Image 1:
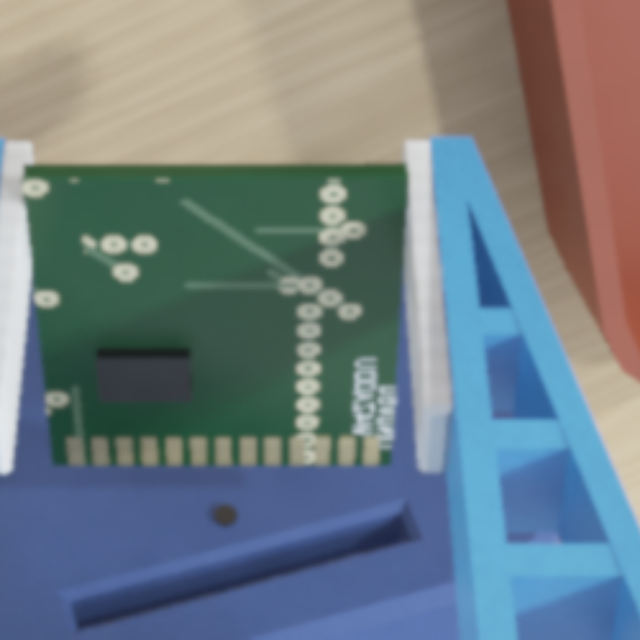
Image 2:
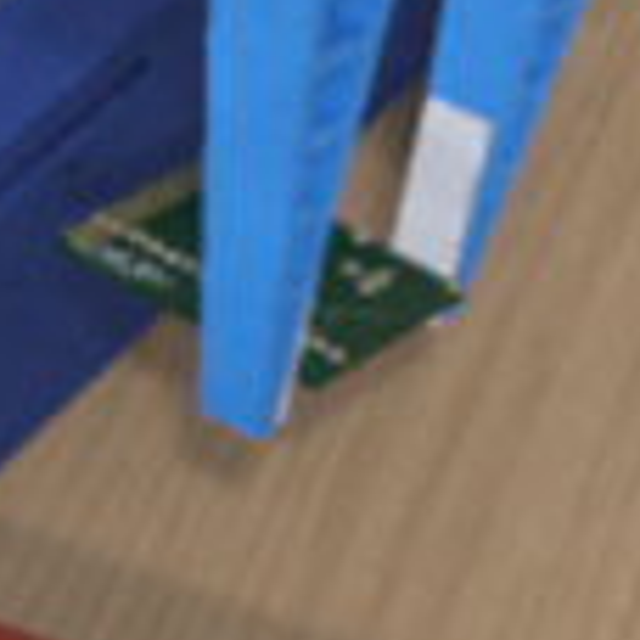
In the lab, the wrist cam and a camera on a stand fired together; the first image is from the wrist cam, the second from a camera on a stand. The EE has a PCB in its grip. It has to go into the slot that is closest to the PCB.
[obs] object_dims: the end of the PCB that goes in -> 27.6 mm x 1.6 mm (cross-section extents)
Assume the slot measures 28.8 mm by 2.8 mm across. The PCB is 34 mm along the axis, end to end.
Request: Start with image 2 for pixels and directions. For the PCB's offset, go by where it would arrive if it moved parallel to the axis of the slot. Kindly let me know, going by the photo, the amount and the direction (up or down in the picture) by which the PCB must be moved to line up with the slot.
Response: Up, 3.2 mm
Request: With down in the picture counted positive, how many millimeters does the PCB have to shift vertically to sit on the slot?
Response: -3.2 mm
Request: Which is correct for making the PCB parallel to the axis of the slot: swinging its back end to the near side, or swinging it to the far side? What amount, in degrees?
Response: 0°
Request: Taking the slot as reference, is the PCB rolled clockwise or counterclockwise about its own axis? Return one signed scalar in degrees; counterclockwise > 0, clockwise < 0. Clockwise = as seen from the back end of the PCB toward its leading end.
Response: -17
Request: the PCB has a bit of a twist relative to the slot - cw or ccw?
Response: cw
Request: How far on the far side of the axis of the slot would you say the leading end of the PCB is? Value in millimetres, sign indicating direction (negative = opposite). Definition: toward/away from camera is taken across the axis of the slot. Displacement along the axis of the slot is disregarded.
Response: 4.2
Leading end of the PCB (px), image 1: (221, 458)
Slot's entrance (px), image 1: (242, 565)
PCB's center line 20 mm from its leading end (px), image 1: (218, 300)
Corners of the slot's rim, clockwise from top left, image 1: (69, 596), (400, 507), (412, 534), (77, 625)
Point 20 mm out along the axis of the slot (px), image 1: (241, 416)
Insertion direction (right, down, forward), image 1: [0.01, 0.76, 0.65]
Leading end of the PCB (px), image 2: (130, 198)
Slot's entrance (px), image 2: (72, 133)
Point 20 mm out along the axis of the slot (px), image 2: (222, 213)
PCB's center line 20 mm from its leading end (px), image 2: (281, 279)
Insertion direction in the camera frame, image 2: [-0.79, -0.46, 0.41]
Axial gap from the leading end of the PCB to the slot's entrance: 7.7 mm
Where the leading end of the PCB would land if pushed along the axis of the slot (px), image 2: (74, 168)
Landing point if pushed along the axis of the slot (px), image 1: (222, 513)
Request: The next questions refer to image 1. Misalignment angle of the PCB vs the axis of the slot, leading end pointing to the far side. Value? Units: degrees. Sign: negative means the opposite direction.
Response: 0
